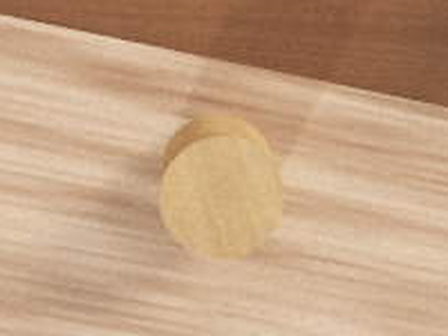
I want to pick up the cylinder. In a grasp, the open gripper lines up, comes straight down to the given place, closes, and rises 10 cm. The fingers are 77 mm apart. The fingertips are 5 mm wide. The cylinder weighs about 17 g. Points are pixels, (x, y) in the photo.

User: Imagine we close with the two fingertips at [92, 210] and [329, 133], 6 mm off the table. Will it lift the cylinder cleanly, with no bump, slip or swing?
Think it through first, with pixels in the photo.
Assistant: Way in: clear.
The fingers overlap it by 24 mm from their tips.
Width at the pads: 35 mm
Once gripped, the pads press on it head-on.
Weight: about 17 g
Center of mass: [219, 183], 2 mm horizontally from the middle of where it's gripped
The pads can hold that.
Answer: Yes
